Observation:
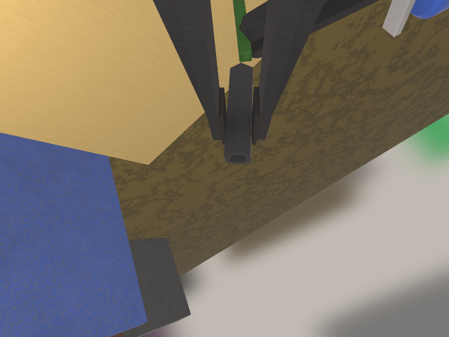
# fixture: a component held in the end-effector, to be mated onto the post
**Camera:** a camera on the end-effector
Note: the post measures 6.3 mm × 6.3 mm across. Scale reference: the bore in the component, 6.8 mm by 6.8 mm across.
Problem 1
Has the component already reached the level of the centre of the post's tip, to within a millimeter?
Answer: no
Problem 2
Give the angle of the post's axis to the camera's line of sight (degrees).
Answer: 41
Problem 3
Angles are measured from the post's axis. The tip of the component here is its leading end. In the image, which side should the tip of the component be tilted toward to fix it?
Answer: Left
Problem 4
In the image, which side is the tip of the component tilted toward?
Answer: Right
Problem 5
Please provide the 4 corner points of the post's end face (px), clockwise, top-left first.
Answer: [240, 54], [250, 53], [250, 61], [240, 62]
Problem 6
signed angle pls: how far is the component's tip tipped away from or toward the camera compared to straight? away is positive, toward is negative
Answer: -2°
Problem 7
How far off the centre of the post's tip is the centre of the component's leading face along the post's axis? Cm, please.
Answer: 0.60 cm
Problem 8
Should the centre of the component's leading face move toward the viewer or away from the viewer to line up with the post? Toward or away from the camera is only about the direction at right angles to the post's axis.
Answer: toward
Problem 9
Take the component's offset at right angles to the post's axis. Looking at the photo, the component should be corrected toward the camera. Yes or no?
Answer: Yes
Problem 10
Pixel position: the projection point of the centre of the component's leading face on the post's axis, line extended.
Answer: [246, 66]
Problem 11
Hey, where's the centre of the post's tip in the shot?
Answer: [245, 58]
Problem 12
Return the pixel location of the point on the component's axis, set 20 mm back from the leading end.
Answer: [240, 104]
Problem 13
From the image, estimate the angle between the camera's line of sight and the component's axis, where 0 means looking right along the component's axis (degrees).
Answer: 47
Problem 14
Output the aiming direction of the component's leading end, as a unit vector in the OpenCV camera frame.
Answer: [0.06, -0.92, 0.39]
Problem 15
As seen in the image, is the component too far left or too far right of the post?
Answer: Too far left
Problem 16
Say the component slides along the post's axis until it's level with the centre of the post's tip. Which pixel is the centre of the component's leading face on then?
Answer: [240, 63]
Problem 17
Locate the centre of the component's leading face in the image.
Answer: [241, 71]
